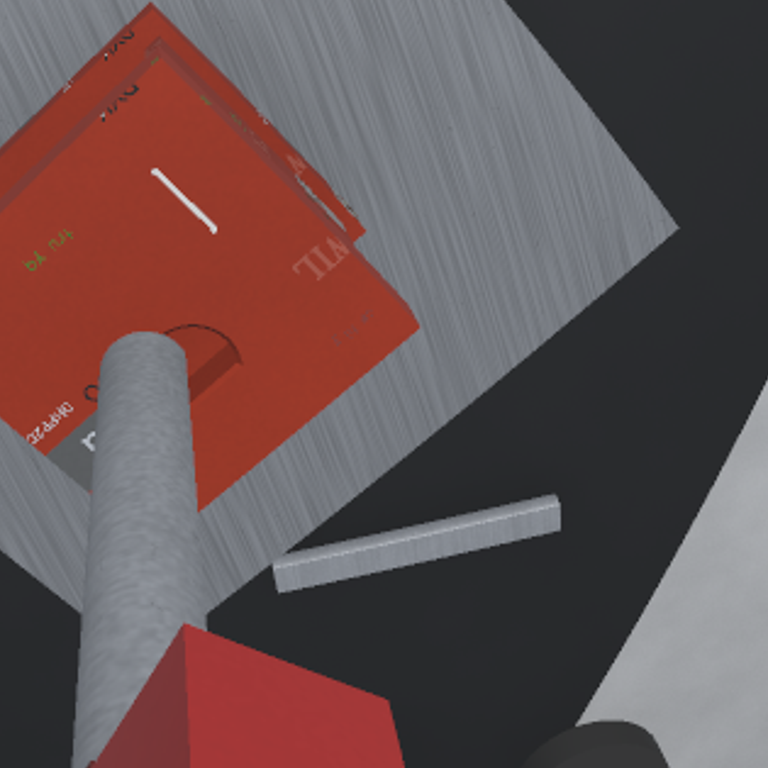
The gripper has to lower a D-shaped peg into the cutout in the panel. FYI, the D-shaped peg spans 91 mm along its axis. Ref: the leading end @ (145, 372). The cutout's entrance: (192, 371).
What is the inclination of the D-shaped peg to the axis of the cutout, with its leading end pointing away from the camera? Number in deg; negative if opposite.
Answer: 1.2

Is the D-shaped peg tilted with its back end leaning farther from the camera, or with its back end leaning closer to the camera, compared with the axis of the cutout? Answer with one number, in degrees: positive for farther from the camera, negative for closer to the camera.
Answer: -1.2

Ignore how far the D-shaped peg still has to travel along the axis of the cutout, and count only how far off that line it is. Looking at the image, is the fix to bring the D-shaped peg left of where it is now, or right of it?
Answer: The fix is to bring it right.

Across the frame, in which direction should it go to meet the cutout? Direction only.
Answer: right

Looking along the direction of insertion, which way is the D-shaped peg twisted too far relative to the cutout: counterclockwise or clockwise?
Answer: counterclockwise

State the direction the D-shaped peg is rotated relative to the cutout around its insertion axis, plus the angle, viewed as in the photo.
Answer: counterclockwise, 19.7°

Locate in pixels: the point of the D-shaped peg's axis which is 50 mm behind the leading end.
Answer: (146, 604)

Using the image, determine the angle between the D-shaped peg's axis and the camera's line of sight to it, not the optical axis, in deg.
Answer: 24.7°

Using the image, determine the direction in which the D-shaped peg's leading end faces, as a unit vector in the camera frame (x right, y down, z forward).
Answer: [0.00, -0.46, 0.89]

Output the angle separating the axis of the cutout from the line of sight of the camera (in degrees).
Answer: 26.0°

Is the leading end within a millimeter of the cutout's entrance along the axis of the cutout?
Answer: Yes

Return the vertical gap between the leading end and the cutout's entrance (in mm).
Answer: 0 mm

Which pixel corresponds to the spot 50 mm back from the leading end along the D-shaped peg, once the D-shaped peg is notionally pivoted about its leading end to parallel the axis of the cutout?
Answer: (157, 612)

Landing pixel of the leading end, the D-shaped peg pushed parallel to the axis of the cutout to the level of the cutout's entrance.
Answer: (145, 371)
